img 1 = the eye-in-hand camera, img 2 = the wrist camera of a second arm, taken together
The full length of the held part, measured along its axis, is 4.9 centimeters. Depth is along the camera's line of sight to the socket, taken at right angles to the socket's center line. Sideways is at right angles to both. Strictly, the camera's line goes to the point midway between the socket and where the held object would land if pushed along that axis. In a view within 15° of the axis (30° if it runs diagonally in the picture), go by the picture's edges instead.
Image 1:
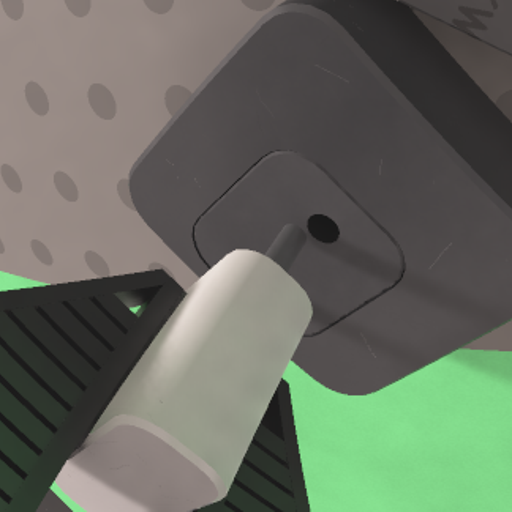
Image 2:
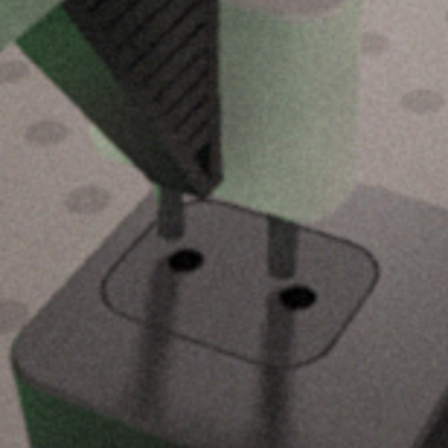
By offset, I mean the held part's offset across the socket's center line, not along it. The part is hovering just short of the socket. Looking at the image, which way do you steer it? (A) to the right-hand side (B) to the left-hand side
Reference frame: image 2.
A
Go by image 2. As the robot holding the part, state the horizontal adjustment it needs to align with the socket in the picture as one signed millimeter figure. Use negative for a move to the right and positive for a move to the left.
-1.9 mm
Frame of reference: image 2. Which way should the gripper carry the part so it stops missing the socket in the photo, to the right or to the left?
It should carry it to the right.
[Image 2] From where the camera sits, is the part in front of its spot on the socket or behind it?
behind
